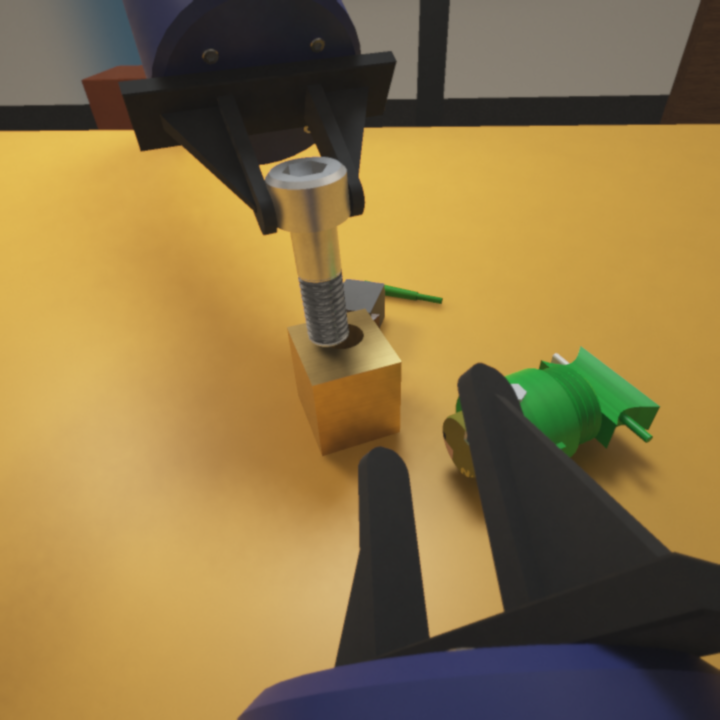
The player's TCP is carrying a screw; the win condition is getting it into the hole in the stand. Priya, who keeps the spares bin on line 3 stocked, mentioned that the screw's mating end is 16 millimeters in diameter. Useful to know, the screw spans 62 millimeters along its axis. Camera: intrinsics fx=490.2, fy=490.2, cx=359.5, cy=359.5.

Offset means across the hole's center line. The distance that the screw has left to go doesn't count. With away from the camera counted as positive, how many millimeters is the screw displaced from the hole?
-2.1 mm
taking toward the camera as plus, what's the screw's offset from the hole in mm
+2.1 mm
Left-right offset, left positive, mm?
5.4 mm
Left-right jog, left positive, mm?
-5.4 mm
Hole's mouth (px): [342, 335]
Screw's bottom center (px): [328, 334]
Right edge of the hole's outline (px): [363, 334]
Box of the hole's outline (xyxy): [322, 323, 363, 349]
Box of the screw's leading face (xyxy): [309, 323, 347, 346]
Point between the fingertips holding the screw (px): [315, 220]
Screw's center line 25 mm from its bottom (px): [320, 277]
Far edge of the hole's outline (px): [341, 323]
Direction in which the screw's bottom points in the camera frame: [0.07, 0.77, 0.64]
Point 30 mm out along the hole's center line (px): [337, 267]
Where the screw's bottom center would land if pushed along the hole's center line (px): [329, 340]
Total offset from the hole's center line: 5.8 mm
